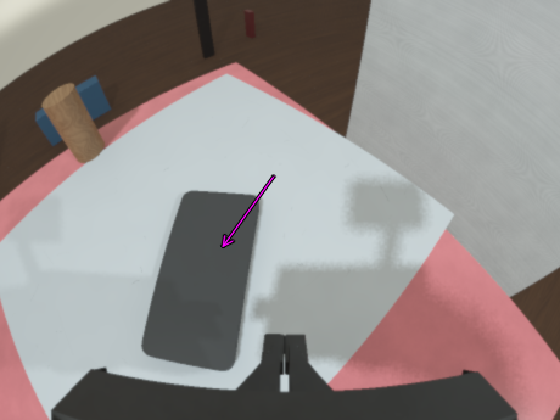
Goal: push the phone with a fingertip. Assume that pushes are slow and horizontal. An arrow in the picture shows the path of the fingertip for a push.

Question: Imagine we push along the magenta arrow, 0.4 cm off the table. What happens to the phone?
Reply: It slides along with almost no turn.
